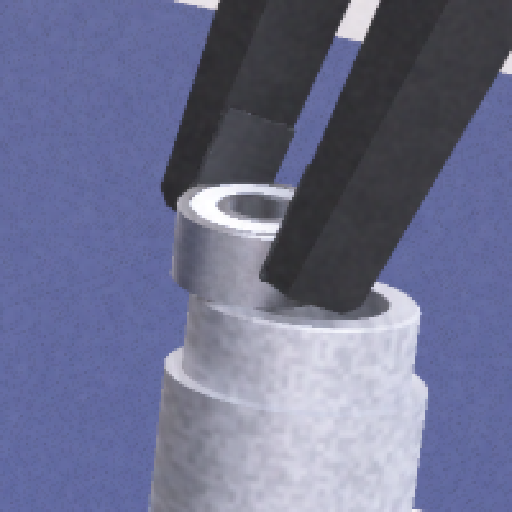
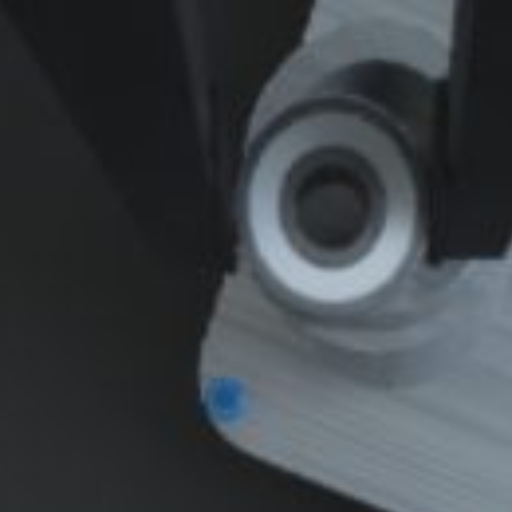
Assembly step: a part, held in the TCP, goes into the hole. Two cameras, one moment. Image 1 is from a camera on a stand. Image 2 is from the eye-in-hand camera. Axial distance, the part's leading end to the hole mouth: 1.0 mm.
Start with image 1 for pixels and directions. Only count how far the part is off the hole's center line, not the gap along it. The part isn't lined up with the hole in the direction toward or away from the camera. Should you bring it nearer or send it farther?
Nearer
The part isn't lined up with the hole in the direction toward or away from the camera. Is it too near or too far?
Too far
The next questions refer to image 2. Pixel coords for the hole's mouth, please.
[374, 171]
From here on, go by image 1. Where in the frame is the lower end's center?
[252, 278]
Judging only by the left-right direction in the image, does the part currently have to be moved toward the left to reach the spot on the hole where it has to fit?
No
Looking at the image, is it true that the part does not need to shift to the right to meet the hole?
No
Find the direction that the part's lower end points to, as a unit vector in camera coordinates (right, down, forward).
[-0.07, 0.90, 0.43]
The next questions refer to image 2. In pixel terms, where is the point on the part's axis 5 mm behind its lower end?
[332, 215]
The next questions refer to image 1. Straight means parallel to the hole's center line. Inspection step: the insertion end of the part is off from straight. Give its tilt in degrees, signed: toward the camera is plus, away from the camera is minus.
-5°
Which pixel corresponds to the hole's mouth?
[305, 296]
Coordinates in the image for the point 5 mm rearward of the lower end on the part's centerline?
[257, 238]
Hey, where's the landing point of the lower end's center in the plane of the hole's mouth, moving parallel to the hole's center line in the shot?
[251, 287]
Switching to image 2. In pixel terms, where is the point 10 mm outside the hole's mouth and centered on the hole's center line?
[368, 142]
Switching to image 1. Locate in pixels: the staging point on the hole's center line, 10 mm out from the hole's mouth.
[315, 212]
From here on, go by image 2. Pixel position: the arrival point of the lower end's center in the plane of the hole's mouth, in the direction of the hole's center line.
[333, 227]
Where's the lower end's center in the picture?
[332, 224]
